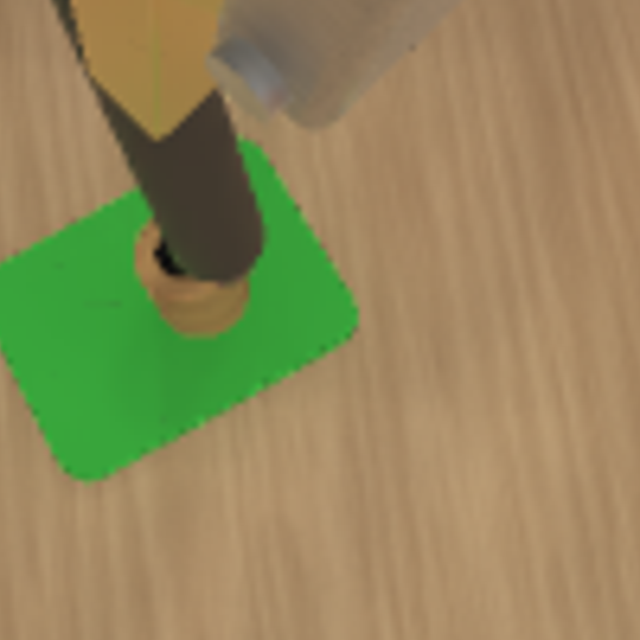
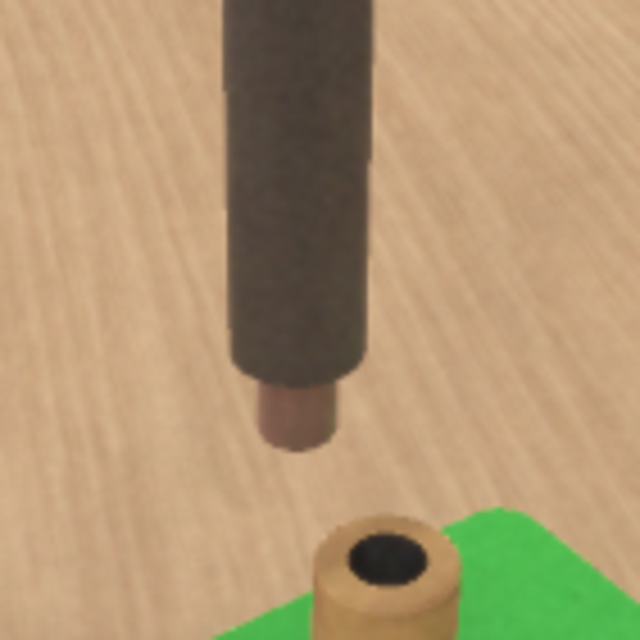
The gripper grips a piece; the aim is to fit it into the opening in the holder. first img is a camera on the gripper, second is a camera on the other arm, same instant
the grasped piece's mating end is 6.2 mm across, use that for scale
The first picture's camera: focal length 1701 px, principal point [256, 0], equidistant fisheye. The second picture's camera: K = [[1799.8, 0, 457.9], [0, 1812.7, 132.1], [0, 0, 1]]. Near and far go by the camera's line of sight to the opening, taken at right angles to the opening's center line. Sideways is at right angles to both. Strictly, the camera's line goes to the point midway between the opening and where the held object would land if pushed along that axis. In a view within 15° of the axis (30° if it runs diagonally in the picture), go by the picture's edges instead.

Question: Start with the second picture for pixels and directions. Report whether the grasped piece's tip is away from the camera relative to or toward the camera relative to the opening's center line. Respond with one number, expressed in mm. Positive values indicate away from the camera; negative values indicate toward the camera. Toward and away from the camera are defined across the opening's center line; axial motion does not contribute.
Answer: 4
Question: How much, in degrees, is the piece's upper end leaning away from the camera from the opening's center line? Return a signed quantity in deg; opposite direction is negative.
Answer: -1
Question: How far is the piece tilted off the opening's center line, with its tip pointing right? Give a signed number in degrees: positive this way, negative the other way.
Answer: 1
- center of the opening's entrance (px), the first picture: [181, 252]
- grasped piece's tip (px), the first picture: [226, 261]
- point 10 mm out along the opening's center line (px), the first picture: [166, 221]
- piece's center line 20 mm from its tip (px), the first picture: [198, 190]
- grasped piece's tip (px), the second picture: [297, 428]
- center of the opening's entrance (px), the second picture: [387, 559]
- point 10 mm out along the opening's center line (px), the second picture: [392, 455]
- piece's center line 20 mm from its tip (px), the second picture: [298, 204]
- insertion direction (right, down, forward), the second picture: [-0.06, 0.89, 0.45]
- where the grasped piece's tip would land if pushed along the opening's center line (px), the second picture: [295, 525]
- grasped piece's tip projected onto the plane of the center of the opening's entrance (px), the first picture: [239, 289]
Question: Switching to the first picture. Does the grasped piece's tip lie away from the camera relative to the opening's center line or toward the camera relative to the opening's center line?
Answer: toward
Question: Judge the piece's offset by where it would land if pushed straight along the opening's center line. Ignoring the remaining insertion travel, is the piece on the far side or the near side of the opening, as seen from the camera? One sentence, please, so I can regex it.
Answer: It is on the near side.
